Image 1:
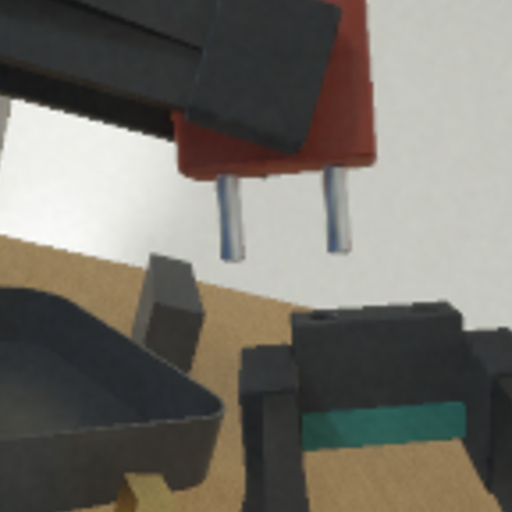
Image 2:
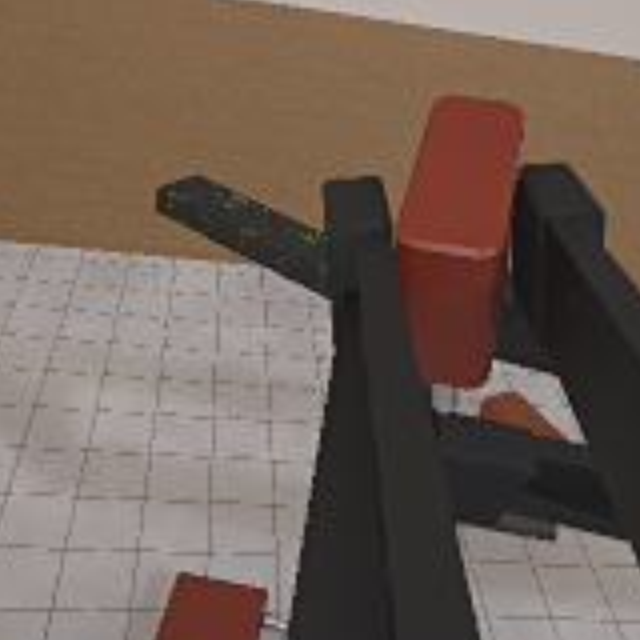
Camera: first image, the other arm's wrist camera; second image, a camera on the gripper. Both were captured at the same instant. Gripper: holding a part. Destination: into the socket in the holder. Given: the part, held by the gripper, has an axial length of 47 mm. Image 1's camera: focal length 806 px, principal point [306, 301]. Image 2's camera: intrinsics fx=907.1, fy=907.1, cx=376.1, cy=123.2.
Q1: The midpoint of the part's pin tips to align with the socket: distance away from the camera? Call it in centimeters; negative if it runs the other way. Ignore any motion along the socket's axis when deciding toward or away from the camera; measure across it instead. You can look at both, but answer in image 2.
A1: 1.45
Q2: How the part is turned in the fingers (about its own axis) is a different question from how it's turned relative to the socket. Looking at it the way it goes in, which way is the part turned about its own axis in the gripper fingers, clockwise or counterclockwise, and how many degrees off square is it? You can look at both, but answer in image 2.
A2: 18° clockwise
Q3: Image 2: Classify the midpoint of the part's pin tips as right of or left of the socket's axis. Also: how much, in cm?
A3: 0.59 cm right
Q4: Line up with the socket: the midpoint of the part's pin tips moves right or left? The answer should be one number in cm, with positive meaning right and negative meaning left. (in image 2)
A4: -0.59
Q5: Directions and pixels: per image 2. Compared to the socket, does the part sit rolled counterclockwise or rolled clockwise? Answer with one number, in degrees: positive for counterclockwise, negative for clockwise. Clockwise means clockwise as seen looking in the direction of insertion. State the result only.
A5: -10
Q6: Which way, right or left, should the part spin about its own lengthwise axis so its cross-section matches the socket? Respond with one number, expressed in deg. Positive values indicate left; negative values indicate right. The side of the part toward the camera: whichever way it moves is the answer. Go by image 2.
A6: -10
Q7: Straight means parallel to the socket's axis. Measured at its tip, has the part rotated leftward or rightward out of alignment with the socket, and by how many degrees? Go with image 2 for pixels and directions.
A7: Rightward, 9°
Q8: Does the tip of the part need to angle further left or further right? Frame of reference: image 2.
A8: Further left
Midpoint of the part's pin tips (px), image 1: [286, 258]
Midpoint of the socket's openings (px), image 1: [373, 311]
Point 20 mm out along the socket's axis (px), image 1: [368, 202]
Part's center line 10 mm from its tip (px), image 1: [281, 201]
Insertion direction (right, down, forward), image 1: [0.06, 0.98, 0.20]
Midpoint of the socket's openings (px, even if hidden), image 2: [430, 327]
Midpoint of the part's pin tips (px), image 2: [453, 358]
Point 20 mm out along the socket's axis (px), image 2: [450, 260]
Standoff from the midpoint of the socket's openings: 1.13 cm
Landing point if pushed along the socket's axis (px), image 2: [441, 395]
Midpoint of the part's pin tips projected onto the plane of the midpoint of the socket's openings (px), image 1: [290, 320]
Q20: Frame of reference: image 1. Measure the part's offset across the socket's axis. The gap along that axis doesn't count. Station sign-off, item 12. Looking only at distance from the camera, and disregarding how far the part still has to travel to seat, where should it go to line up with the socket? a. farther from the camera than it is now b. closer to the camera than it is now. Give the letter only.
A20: a
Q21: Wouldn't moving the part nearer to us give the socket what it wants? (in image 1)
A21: No
